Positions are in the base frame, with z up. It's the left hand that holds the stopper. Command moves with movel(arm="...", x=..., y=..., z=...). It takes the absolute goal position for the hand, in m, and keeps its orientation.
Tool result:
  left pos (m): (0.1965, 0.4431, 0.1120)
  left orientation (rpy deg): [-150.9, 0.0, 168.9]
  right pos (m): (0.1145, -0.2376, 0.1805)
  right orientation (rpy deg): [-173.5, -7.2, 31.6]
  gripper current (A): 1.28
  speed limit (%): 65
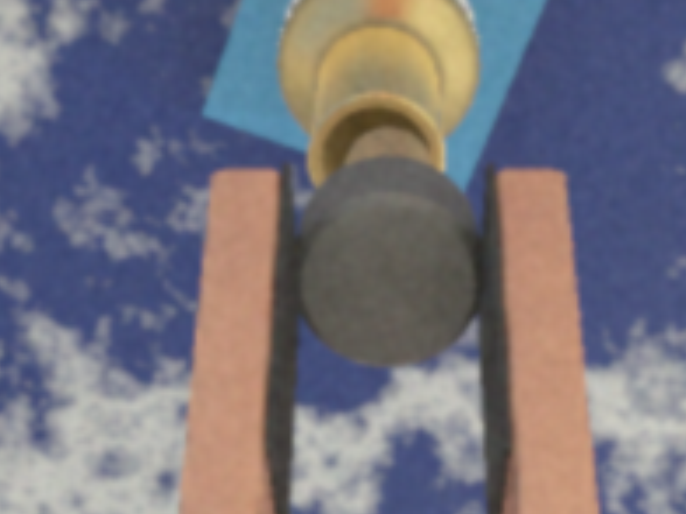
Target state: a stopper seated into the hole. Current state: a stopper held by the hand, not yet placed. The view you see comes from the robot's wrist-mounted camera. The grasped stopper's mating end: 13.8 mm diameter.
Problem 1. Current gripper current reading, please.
1.28 A

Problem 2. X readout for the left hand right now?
0.1965 m
